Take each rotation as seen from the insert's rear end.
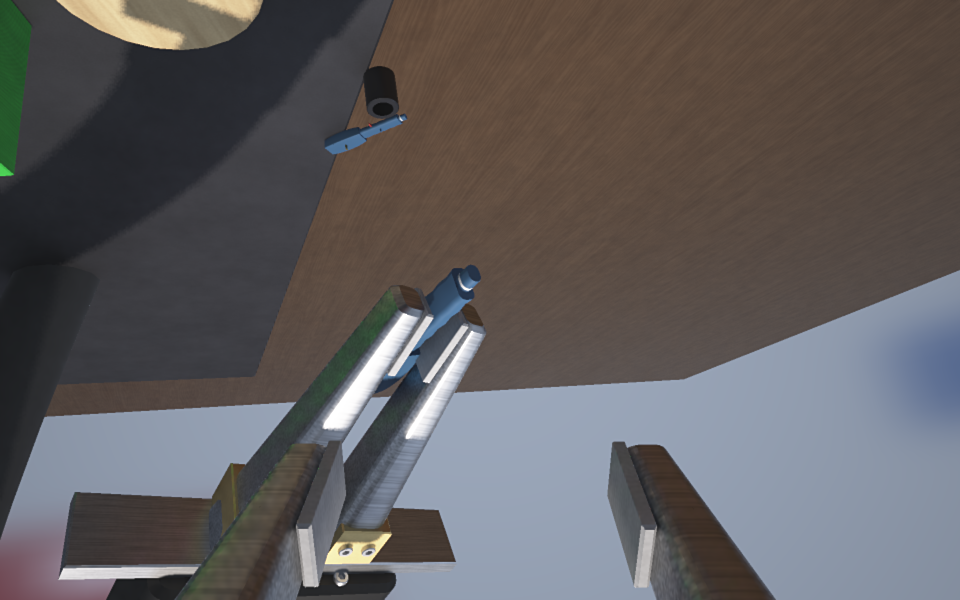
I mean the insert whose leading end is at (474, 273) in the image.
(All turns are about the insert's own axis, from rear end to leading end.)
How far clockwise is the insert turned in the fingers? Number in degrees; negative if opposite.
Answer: 15
